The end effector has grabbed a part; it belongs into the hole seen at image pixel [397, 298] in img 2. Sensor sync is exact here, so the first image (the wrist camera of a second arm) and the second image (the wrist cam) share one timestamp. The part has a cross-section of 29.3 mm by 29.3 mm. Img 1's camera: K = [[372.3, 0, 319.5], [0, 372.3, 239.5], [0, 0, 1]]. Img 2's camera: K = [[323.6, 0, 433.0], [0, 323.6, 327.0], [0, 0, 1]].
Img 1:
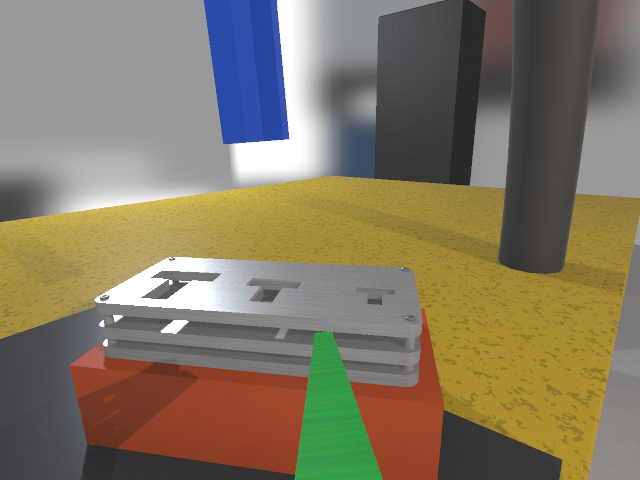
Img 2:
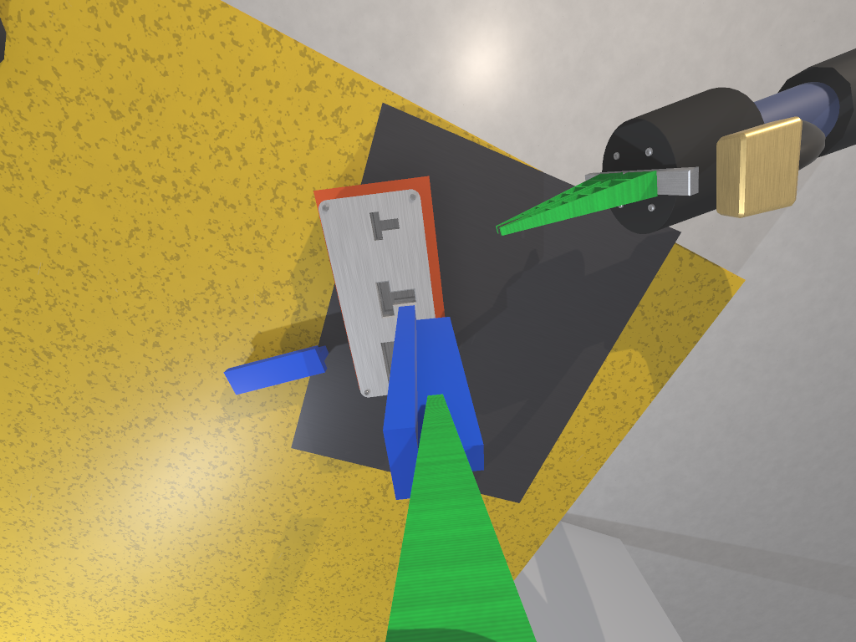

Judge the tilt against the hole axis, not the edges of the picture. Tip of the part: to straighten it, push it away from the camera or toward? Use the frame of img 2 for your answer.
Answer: Away
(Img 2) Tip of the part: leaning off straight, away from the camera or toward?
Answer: Toward
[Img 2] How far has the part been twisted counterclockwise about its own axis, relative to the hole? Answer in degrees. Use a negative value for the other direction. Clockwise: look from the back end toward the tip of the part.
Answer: -2
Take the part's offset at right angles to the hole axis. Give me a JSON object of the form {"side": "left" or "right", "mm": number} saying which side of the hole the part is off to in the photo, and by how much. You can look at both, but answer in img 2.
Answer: {"side": "right", "mm": 21.4}
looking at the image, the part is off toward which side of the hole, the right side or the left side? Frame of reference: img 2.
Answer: the right side
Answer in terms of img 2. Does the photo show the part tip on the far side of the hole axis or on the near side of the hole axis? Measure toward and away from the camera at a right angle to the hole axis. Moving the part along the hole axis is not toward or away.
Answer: Near side
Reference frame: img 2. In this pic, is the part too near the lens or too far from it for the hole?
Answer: Too near
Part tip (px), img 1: [248, 142]
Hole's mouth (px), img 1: [269, 289]
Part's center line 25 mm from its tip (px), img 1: [241, 82]
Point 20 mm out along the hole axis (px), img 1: [267, 256]
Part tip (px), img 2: [426, 327]
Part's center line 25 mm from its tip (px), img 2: [427, 346]
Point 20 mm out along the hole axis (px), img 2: [395, 305]
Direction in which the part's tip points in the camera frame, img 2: [-0.05, -0.41, 0.91]
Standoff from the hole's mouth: 0.0811 m
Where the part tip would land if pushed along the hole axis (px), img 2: [423, 293]
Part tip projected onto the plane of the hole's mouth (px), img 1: [259, 307]
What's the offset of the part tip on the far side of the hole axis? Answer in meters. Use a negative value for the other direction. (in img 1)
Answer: -0.0215
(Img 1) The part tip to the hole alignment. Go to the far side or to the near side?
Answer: Far side
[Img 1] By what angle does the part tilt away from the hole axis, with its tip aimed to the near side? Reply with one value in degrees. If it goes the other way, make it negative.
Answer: 1
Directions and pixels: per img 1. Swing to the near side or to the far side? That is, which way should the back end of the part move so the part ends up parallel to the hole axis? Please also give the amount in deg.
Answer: 1 degree to the near side
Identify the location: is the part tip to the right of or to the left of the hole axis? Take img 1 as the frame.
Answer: Left
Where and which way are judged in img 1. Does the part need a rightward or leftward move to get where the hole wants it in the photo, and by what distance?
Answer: Rightward, 5.9 mm
